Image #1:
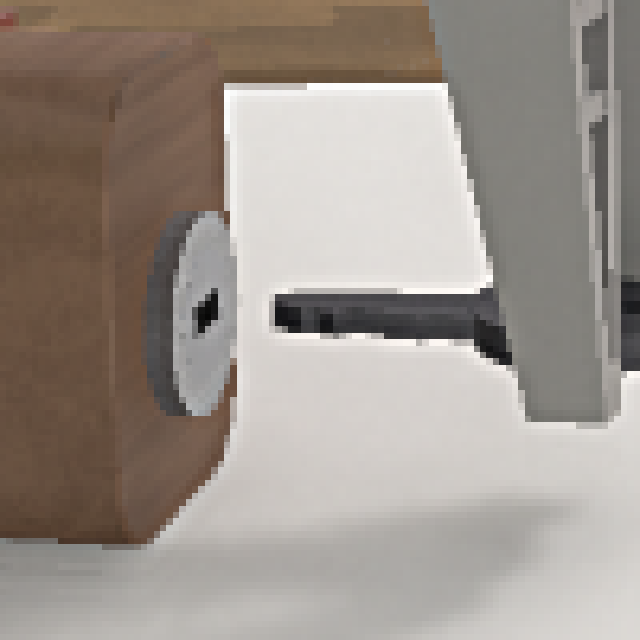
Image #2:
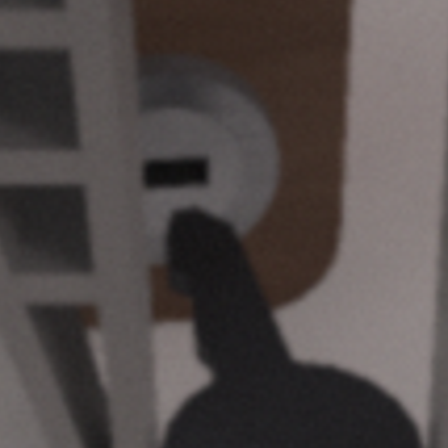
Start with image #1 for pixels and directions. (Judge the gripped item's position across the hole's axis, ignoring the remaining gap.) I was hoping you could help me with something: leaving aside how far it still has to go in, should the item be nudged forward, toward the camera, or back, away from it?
forward

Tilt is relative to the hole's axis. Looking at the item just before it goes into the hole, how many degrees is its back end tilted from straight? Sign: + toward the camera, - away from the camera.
-10°
